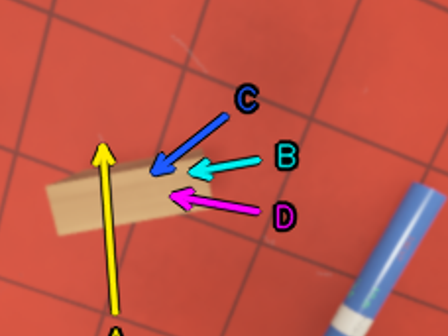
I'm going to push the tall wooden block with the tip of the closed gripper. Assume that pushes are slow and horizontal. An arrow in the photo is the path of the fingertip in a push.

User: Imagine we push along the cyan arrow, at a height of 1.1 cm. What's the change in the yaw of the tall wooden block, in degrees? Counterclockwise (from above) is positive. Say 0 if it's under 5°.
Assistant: 0
